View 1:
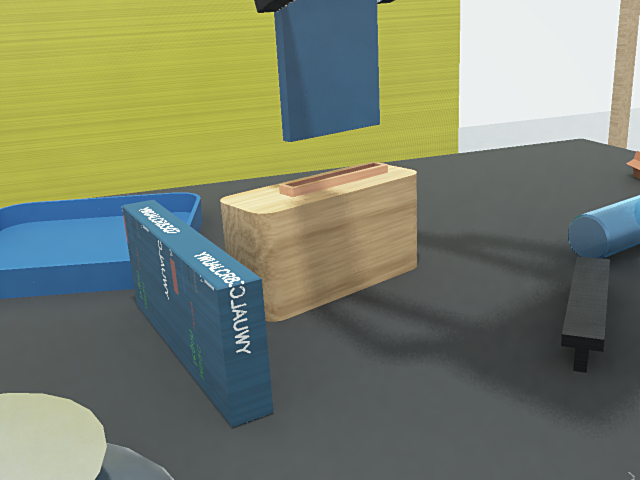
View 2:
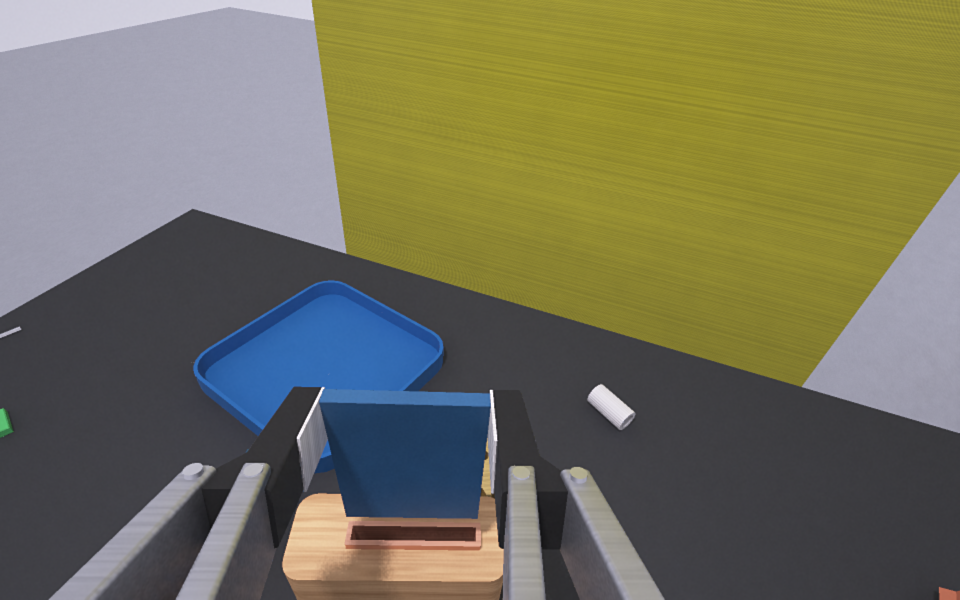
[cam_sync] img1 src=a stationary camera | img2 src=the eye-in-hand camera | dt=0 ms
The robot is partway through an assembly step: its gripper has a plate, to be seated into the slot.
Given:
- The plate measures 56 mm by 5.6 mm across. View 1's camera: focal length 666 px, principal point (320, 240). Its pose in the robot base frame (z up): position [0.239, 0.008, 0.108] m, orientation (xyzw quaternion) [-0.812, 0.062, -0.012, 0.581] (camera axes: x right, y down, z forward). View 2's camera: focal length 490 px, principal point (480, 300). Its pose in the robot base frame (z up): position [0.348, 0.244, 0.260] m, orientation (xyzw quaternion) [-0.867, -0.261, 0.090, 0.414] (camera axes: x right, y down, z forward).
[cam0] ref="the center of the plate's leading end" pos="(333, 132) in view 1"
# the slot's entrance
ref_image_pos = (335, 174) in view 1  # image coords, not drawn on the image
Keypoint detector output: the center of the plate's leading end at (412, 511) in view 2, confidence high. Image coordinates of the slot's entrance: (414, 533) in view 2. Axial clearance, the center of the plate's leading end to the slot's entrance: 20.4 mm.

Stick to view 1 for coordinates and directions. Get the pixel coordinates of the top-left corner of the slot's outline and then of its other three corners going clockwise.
(284, 184), (373, 162), (382, 164), (293, 186)

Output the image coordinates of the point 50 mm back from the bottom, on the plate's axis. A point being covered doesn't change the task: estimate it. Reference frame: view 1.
(328, 22)

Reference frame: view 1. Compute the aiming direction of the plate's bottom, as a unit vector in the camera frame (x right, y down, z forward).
[0.05, 0.94, 0.32]

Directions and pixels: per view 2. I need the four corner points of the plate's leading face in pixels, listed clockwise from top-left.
(348, 504), (477, 506), (477, 519), (346, 517)

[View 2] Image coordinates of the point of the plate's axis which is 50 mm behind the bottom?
(409, 445)

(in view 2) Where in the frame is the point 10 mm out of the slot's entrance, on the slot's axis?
(413, 523)

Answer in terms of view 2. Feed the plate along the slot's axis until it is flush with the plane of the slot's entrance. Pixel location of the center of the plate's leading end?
(414, 533)

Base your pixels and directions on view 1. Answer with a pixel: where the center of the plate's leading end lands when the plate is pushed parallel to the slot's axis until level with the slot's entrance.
(335, 174)
